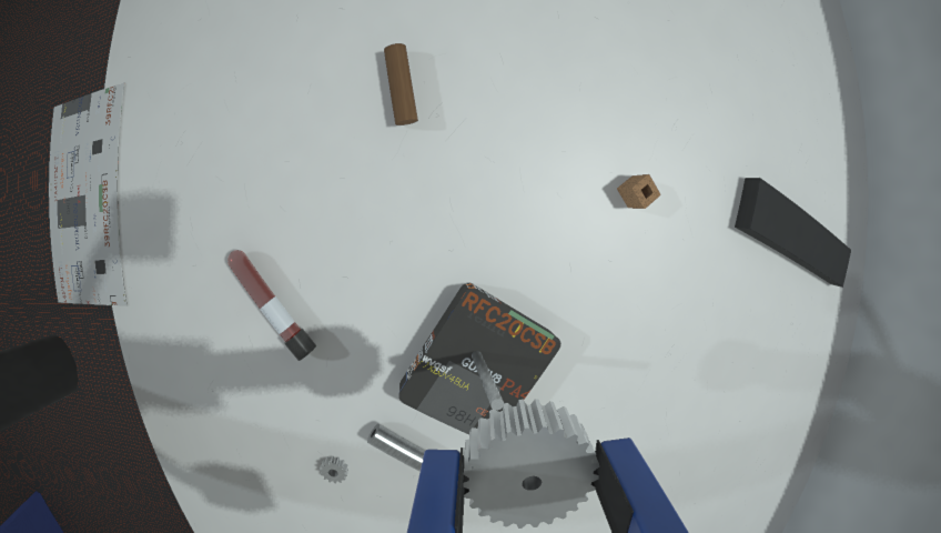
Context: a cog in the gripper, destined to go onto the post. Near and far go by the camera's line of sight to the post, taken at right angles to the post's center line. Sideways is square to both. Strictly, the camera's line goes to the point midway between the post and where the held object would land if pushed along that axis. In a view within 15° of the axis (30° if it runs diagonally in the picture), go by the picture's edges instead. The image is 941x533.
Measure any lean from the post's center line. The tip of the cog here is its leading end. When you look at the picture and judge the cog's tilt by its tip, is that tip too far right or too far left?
The tip is too far right.
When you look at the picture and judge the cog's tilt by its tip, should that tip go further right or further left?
The tip should go further left.
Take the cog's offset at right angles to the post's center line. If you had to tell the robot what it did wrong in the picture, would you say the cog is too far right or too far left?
I'd say it's too far right.
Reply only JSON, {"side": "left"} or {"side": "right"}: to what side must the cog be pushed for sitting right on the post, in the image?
{"side": "left"}
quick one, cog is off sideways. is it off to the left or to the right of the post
to the right
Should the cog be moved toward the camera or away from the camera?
away from the camera
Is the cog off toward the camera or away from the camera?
toward the camera
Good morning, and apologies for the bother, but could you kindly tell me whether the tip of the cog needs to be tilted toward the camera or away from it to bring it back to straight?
Toward
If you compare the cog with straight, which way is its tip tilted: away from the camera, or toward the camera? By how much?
Away from the camera, 4.0 degrees
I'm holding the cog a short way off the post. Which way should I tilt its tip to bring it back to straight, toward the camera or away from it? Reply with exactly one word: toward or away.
toward
